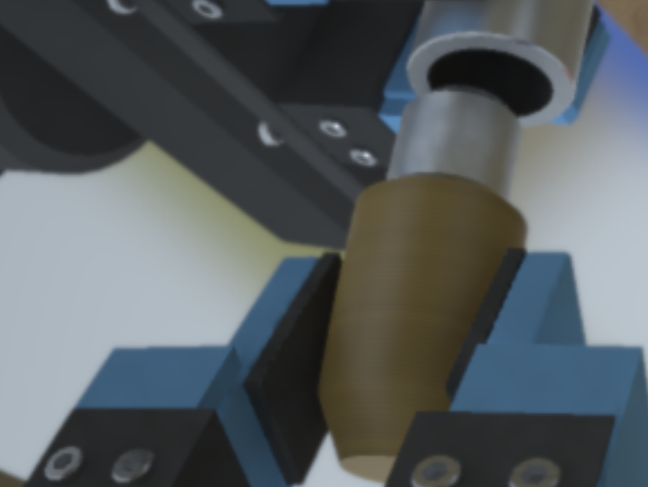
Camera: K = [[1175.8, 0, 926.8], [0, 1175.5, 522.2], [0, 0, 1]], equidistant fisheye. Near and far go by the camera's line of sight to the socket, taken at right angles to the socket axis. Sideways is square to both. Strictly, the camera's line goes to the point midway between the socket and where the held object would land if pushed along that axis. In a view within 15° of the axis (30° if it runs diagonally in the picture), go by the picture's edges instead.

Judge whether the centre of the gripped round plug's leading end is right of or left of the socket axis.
Left

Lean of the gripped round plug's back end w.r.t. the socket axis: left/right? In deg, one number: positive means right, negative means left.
0

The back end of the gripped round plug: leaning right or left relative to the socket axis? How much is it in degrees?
0 degrees

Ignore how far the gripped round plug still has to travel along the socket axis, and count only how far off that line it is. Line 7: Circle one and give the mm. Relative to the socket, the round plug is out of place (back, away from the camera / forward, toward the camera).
Back, away from the camera, 5.0 mm

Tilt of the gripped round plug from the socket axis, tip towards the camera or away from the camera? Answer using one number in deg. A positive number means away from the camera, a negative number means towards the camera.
0
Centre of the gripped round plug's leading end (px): [465, 108]
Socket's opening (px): [490, 84]
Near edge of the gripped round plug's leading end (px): [470, 86]
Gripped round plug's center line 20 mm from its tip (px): [431, 270]
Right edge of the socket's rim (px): [552, 97]
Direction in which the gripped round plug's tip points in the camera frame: [0.03, -0.97, 0.22]
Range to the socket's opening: 13.2 cm

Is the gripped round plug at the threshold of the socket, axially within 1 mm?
Yes
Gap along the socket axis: 0.6 mm
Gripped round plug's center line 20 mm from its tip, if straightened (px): [431, 270]
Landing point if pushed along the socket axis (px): [466, 104]
